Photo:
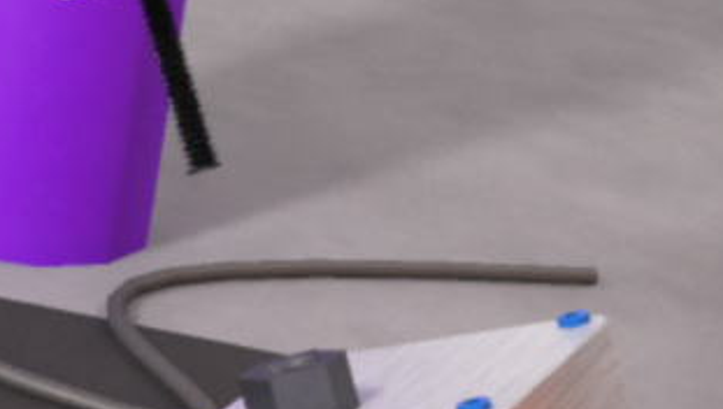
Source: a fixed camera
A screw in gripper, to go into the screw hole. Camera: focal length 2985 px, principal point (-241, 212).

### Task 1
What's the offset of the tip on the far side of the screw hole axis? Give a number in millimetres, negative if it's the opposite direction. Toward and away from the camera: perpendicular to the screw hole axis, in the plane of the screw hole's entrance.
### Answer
2.9
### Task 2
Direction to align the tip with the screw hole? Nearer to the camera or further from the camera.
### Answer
nearer
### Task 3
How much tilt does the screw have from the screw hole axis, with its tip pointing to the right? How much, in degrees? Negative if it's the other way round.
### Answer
1.5
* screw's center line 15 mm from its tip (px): (178, 81)
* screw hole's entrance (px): (291, 364)
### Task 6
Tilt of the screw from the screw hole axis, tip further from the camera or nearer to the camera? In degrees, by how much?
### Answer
4.1° nearer
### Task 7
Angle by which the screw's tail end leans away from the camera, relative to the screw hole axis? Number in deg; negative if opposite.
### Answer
4.1
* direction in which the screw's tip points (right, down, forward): [0.29, 0.96, 0.03]
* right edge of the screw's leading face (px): (222, 165)
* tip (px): (204, 170)
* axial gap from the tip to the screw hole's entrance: 33.7 mm
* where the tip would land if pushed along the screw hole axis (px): (258, 368)
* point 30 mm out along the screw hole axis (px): (243, 186)
